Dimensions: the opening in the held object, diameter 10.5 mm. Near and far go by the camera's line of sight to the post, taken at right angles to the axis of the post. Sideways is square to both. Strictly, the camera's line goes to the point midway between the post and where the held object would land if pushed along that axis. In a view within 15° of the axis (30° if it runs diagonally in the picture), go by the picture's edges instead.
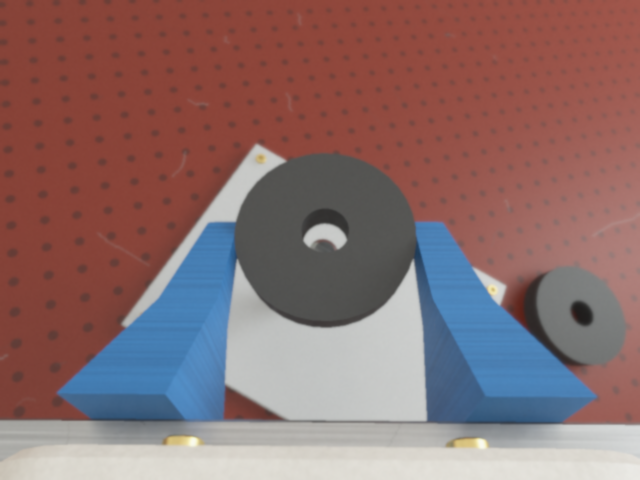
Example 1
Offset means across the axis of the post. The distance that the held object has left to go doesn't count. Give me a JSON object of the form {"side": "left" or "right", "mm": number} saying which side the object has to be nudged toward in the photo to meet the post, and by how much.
{"side": "right", "mm": 1}
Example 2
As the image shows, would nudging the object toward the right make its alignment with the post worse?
No
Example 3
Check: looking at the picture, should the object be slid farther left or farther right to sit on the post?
Farther right
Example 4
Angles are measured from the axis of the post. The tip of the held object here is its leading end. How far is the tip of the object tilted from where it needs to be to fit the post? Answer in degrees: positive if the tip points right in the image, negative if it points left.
+10°
